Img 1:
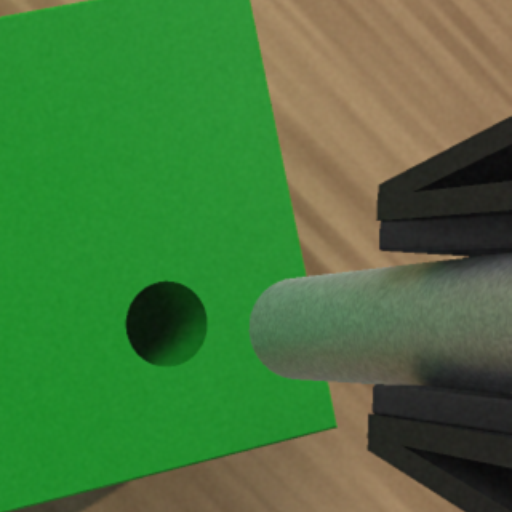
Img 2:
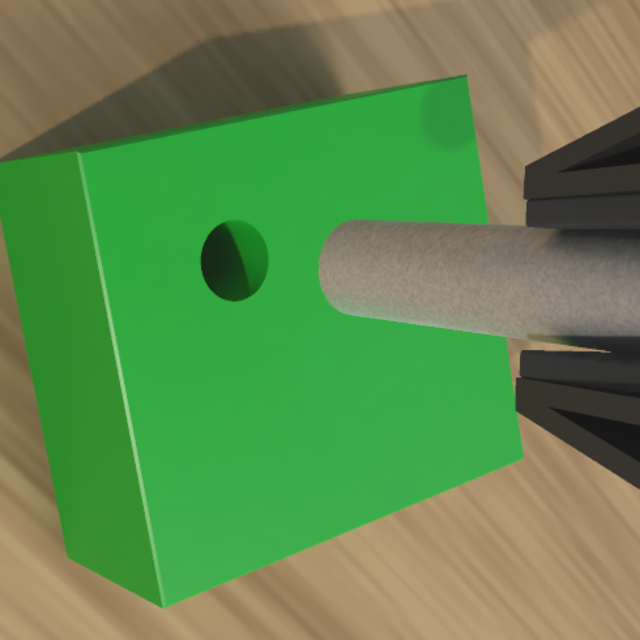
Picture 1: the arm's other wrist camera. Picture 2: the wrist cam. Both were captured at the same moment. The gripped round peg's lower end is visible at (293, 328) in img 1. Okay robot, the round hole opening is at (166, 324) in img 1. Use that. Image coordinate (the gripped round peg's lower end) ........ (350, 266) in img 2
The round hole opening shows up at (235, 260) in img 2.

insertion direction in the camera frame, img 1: [-0.18, 0.00, 0.98]
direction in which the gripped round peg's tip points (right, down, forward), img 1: [-0.14, 0.04, 0.99]
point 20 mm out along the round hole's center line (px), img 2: (328, 263)
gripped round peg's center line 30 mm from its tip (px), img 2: (573, 286)
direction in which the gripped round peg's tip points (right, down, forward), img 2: [-0.51, -0.06, 0.86]
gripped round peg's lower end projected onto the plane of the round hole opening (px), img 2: (212, 262)
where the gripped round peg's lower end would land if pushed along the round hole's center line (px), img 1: (193, 322)

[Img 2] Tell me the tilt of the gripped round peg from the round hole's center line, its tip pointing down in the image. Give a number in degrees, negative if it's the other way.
-2

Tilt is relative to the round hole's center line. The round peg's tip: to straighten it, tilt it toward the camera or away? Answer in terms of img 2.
Away, by 2°.

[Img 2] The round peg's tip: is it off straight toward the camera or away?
Toward, by 2°.

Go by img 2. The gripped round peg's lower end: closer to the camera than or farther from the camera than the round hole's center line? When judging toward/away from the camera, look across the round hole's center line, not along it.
closer

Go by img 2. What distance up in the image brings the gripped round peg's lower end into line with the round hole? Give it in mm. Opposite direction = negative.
0

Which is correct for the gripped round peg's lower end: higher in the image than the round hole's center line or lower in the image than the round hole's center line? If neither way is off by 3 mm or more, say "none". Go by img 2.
none
